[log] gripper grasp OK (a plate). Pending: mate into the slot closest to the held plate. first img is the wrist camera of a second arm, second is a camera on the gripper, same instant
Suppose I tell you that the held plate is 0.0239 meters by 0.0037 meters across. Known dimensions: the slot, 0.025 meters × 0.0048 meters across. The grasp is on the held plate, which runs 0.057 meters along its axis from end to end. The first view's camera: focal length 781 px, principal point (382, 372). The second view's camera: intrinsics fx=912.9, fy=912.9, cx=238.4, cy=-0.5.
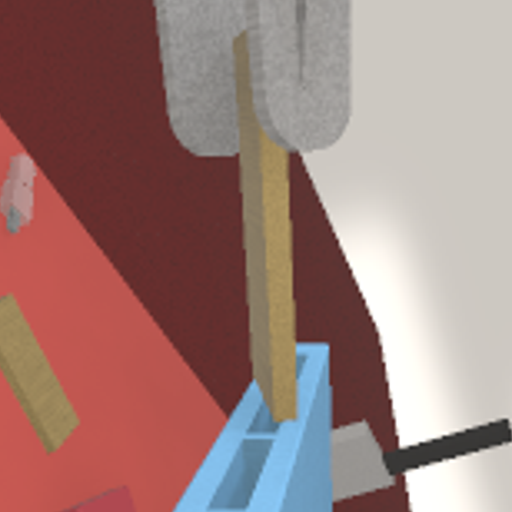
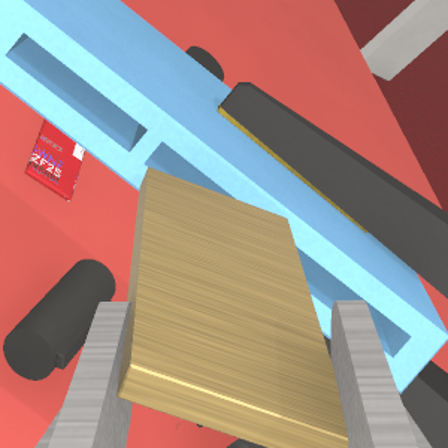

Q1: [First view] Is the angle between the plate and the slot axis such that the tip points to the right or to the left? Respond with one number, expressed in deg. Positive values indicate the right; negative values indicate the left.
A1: 1

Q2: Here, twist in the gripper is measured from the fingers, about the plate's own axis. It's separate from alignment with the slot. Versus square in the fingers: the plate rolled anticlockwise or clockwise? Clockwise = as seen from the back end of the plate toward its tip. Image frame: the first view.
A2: Clockwise

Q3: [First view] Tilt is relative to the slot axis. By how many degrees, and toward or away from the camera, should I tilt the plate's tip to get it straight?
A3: 3 degrees, toward the camera.

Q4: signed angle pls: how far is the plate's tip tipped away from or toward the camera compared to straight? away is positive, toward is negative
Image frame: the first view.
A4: +3°

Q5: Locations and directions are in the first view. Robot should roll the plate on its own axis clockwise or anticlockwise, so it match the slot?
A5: clockwise

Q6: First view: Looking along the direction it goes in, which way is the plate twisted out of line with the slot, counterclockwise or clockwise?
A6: It's twisted 17° counterclockwise out of line.
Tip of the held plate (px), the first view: (273, 396)
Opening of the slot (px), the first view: (272, 408)
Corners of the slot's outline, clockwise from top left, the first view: (268, 388), (294, 388), (277, 433), (245, 433)
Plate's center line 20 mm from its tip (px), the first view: (267, 279)
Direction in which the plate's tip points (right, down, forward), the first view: [0.01, 0.95, 0.31]
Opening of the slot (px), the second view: (213, 199)
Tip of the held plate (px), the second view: (214, 202)
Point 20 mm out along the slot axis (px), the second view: (213, 247)
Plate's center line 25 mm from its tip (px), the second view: (221, 273)
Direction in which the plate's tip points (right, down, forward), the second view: [-0.07, -0.16, 0.99]
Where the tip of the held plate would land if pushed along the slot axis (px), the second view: (214, 198)
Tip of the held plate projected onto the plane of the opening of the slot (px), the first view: (274, 408)

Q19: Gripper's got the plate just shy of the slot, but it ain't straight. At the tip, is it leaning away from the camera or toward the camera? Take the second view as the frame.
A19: Toward

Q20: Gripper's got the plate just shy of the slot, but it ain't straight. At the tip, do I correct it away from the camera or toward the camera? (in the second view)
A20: Away
